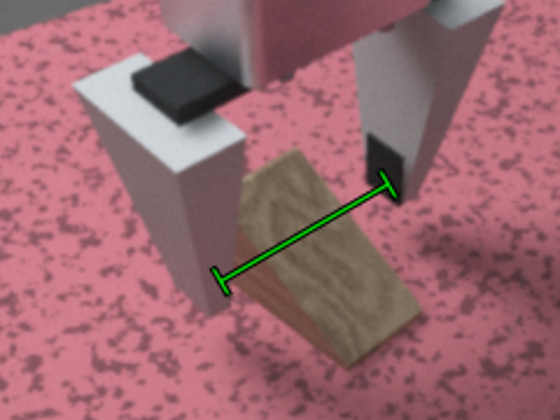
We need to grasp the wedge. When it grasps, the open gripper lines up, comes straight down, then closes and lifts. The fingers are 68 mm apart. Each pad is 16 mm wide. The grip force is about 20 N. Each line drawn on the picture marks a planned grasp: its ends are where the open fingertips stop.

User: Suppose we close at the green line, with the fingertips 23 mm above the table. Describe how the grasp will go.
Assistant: It's held firmly, and lifts cleanly.
